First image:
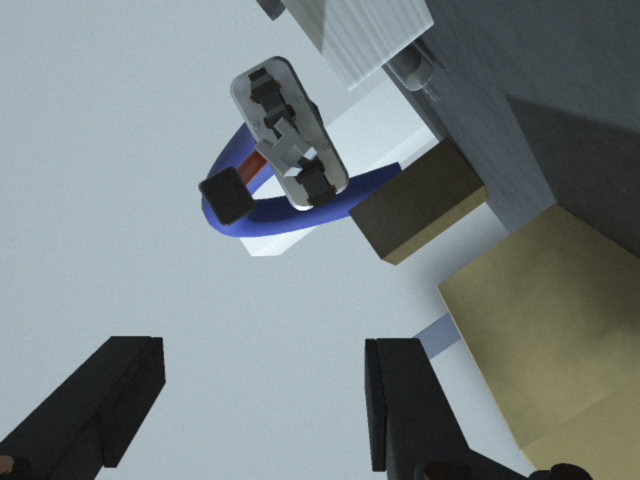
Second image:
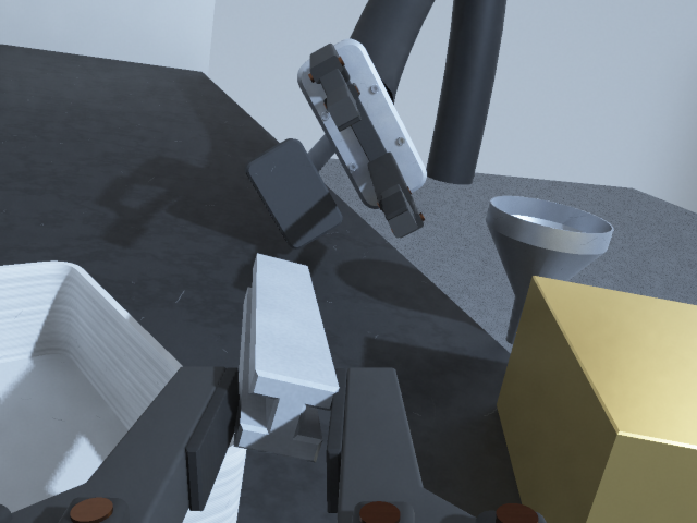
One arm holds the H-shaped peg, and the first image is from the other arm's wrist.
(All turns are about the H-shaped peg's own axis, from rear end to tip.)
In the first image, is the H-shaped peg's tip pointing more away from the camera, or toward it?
toward
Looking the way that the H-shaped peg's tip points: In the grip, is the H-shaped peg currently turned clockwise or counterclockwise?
clockwise
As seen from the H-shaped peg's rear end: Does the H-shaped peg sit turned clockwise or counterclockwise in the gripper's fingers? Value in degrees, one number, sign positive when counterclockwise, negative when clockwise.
-16.9
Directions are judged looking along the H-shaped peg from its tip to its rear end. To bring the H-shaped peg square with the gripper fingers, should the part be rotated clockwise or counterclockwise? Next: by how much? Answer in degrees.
clockwise, 16.9°
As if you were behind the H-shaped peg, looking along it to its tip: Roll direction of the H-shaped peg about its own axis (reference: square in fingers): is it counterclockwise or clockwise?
clockwise
